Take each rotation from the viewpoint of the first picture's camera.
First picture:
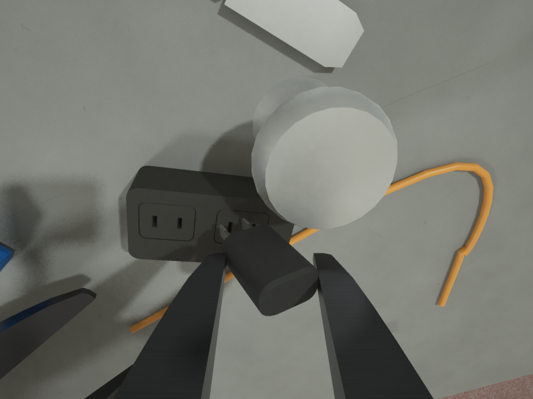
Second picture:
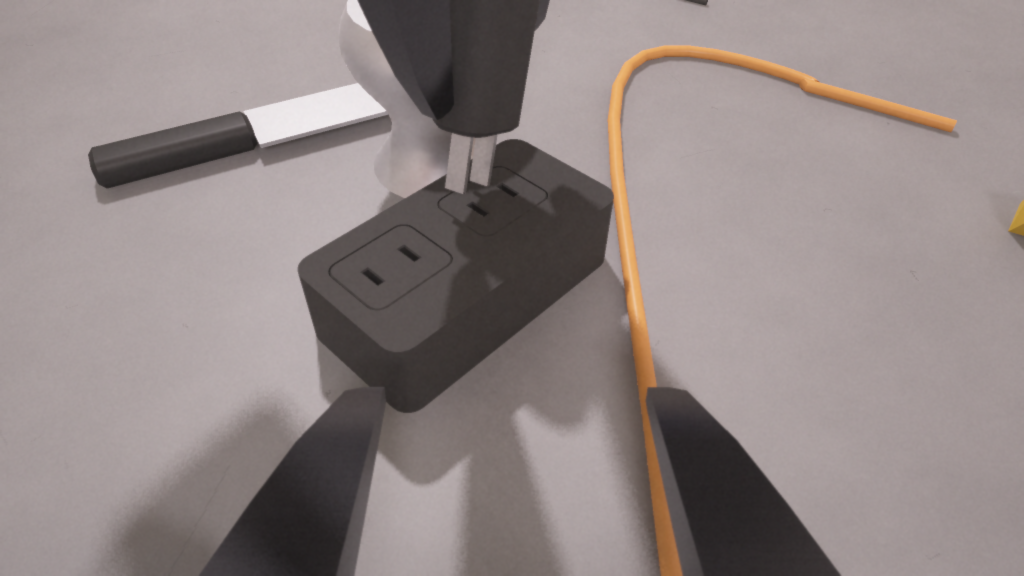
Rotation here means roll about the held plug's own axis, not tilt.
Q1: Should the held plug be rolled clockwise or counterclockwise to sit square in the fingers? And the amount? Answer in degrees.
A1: clockwise, 2°
